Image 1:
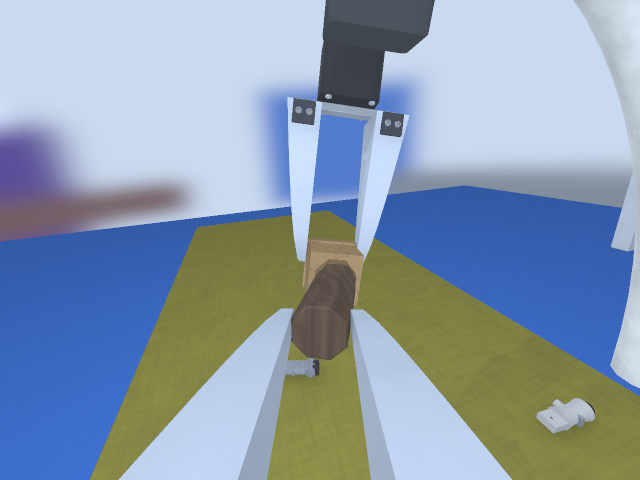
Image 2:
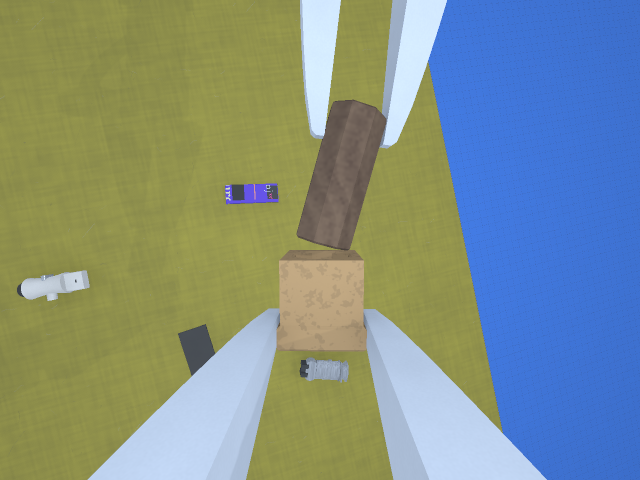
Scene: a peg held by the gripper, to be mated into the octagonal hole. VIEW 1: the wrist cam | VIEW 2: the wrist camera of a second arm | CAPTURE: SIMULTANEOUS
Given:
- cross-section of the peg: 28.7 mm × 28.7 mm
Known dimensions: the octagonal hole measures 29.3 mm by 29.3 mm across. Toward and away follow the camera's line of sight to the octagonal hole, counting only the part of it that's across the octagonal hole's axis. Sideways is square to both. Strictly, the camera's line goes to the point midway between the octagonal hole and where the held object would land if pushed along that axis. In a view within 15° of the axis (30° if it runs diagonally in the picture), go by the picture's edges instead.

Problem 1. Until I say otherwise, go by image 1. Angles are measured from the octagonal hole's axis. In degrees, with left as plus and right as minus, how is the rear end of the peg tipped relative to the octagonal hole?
+14°
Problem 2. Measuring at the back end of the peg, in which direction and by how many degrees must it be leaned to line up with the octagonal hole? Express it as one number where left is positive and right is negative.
-14°
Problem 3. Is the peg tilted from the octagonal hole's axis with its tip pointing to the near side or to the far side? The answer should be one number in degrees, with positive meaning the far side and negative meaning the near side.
6
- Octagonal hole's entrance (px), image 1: (334, 279)
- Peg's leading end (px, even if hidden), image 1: (336, 282)
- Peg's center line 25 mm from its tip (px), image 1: (331, 296)
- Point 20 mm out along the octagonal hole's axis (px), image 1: (339, 290)
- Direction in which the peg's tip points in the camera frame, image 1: [0.18, -0.21, 0.96]
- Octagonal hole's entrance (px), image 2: (321, 254)
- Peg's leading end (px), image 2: (321, 243)
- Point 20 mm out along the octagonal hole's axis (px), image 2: (321, 217)
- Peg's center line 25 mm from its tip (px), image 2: (334, 198)
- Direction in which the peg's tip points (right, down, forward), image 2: [-0.27, 0.96, 0.07]
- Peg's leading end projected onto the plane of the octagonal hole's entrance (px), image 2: (321, 254)
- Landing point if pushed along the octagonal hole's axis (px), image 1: (334, 279)
